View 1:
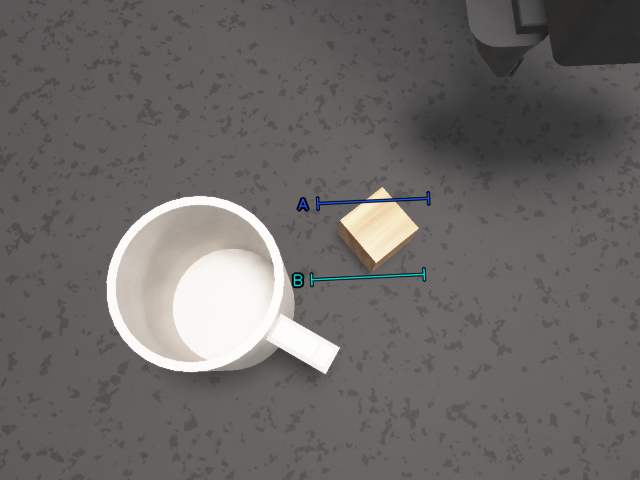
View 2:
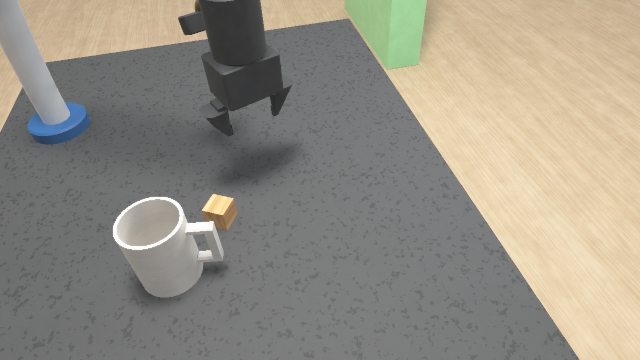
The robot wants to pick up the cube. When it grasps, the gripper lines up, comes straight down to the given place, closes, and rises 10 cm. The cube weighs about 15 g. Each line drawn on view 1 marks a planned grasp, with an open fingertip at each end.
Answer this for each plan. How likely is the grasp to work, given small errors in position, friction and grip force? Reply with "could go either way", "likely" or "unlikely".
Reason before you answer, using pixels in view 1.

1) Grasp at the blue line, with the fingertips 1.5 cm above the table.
Open fingertips: (317, 203) and (428, 198)
Way in: clear.
The fingers overlap it by 1.4 cm from their tips.
They meet a corner or a slope.
That's too steep for friction to hold.
Answer: unlikely
